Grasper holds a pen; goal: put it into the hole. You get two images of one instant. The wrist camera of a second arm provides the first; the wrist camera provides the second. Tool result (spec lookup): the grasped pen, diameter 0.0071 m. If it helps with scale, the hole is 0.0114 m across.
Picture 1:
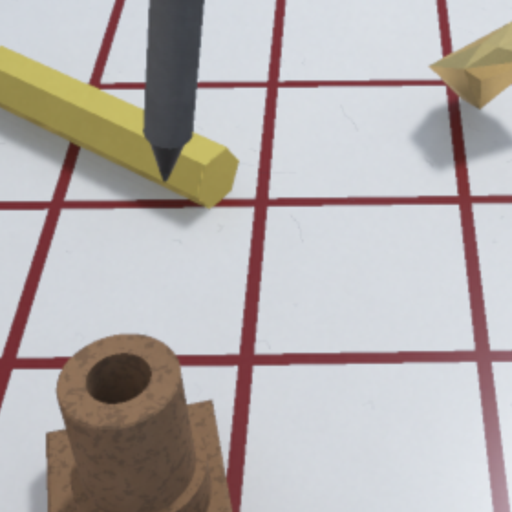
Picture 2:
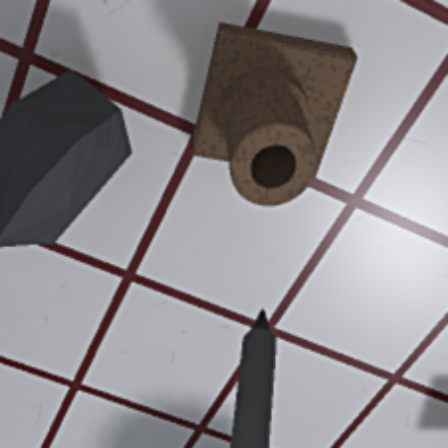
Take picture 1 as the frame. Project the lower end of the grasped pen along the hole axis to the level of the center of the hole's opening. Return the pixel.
(196, 374)
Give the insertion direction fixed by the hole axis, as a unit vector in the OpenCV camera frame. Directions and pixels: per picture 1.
[0.00, 0.77, 0.63]
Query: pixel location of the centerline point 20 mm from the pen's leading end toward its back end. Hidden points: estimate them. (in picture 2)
(256, 376)
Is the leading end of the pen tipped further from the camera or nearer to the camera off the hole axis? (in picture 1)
Further
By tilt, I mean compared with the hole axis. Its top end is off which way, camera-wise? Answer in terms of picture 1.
Toward the camera.
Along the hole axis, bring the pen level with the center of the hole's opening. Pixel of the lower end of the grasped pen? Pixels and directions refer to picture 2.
(248, 213)
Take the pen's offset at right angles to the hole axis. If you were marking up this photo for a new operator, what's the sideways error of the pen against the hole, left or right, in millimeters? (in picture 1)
Right, 13.2 mm
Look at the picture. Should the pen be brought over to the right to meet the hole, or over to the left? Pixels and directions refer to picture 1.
left
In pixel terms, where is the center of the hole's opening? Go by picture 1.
(118, 378)
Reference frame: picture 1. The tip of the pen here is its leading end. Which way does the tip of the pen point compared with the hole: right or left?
Left
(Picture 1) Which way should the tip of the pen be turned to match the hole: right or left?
Right
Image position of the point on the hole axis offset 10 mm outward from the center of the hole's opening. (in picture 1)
(109, 339)
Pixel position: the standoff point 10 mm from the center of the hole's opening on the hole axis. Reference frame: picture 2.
(277, 184)
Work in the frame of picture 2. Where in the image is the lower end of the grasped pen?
(262, 310)
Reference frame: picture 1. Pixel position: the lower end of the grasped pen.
(165, 180)
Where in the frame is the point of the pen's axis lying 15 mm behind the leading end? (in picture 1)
(169, 104)
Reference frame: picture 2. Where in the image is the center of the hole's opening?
(273, 167)
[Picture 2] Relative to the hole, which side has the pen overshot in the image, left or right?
Left
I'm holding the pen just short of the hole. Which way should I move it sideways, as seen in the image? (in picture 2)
Right.
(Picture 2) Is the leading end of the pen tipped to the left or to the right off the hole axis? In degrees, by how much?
9° right
